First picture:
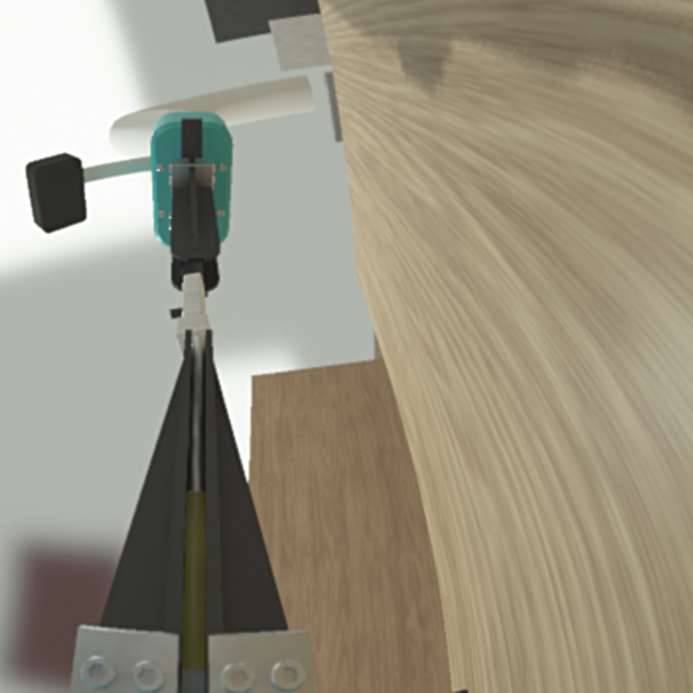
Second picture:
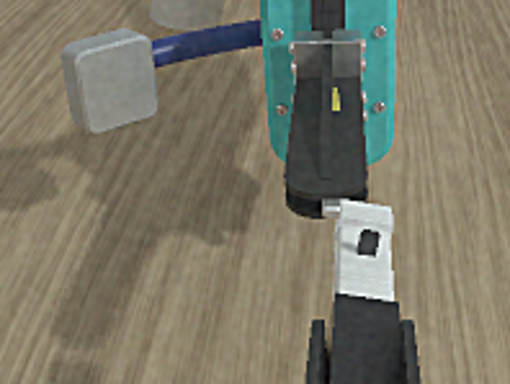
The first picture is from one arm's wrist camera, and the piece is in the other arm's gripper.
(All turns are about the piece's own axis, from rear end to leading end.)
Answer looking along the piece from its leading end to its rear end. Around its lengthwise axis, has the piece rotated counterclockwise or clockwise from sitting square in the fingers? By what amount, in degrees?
counterclockwise, 11°
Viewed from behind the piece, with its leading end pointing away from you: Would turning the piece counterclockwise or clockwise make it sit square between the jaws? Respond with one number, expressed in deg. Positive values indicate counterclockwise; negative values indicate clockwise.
11
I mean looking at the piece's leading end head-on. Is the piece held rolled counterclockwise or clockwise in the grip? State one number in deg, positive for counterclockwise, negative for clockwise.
11
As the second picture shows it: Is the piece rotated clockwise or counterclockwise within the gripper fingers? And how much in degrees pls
clockwise, 11°
